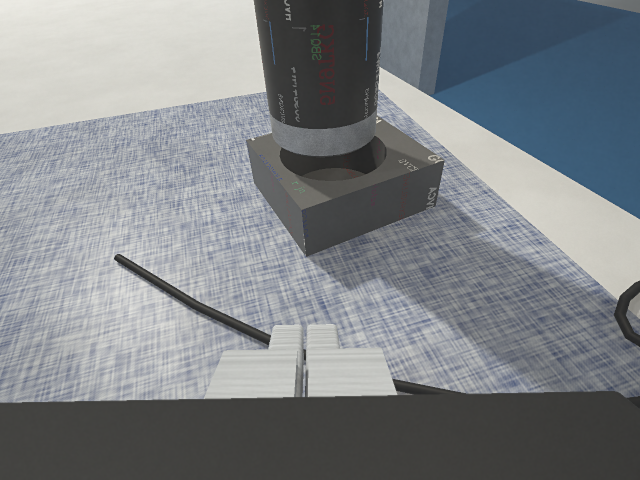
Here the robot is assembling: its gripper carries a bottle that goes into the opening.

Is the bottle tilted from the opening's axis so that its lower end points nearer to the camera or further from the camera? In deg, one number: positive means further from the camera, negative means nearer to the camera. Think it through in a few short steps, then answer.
If it were straight, the bottle would be seen about 63° from end-on
It's seen about 63° from end-on
Its rear end leans 63 - 63 = 0°
So: 0
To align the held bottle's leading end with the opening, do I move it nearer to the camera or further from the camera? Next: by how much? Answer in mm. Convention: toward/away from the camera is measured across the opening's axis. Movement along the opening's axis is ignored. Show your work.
Lower end at (324, 132), opening at (332, 150)
Gap along the axis ≈ 13.6 mm
Pushed straight in, it lands at (324, 153)
Its miss has a component of 1.8 px nearer to the camera
Scale that way ≈ 0.82 px/mm
Offset = 1.8 / 0.82 = 2.2 mm
So: 2.2 mm further
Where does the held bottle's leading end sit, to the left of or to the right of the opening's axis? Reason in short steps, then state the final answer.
Lower end at (324, 132), opening at (332, 150)
Gap along the axis ≈ 13.6 mm
Pushed straight in, it lands at (324, 153)
Its miss has a component of 8.1 px to the left
Scale that way ≈ 1.62 px/mm
Offset = 8.1 / 1.62 = 5.0 mm
So: left
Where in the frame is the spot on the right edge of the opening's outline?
(386, 148)
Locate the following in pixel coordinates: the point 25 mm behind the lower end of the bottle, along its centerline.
(322, 90)
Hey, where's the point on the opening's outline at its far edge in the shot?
(331, 126)
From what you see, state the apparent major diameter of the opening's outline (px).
107
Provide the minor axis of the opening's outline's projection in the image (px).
54
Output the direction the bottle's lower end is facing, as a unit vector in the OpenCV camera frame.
[0.04, 0.74, 0.68]
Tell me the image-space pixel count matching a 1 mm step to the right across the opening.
1.6
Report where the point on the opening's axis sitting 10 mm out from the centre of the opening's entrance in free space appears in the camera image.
(332, 136)
